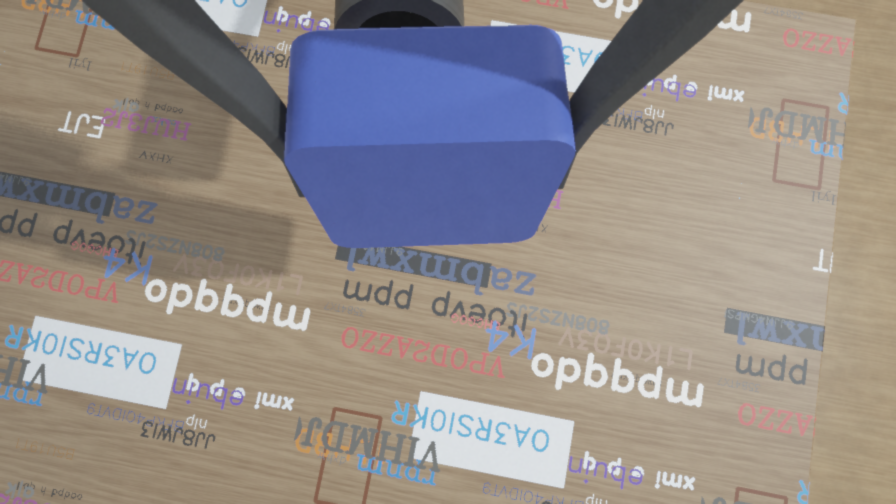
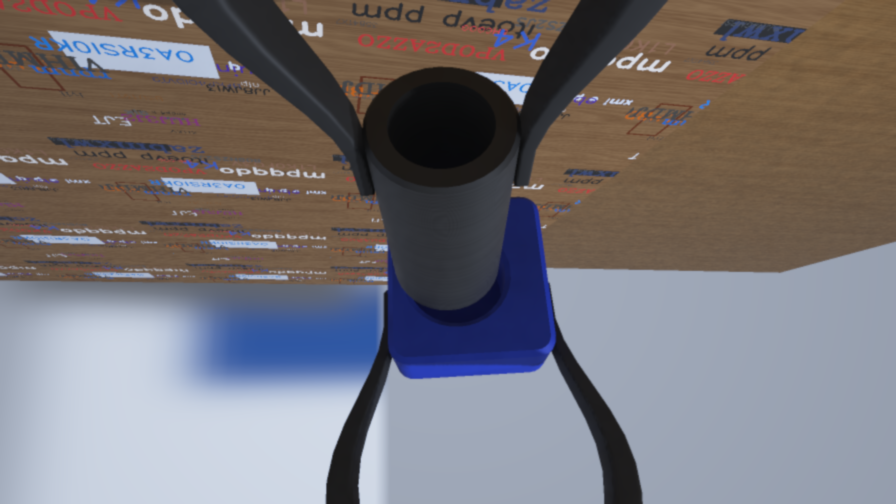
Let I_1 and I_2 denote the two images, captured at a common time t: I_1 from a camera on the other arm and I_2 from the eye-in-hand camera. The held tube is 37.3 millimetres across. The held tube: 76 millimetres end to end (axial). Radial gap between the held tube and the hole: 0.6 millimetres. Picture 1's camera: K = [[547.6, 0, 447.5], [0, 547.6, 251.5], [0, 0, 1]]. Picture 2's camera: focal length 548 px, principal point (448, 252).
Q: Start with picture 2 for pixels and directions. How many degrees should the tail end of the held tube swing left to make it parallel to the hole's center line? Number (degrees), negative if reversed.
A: 0.7
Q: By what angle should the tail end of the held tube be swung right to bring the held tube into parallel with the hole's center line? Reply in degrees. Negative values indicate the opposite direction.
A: -0.7
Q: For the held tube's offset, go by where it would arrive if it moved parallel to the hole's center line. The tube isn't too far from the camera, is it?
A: No, it isn't.
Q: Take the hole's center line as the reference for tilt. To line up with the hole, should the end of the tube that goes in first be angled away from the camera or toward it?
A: away
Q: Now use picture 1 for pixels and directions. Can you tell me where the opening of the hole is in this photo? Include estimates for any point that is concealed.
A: (413, 105)
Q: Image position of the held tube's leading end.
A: (400, 43)
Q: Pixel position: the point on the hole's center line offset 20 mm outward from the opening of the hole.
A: (412, 45)
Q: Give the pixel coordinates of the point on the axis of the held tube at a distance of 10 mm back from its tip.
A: (400, 15)
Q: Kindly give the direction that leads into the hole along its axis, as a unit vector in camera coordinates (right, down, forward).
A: [0.04, 0.95, -0.30]
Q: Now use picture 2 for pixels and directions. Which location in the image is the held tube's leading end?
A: (446, 260)
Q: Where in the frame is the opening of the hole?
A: (456, 273)
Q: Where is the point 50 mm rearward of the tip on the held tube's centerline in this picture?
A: (443, 184)
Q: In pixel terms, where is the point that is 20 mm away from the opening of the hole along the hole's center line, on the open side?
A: (455, 253)
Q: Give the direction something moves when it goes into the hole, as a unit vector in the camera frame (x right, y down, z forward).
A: [0.02, 0.41, 0.91]
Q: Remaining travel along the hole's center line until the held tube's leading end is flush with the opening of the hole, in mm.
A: 19 mm
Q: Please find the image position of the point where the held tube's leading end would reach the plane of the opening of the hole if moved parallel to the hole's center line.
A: (447, 279)
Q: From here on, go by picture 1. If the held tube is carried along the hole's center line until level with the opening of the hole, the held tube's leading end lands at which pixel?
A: (401, 101)
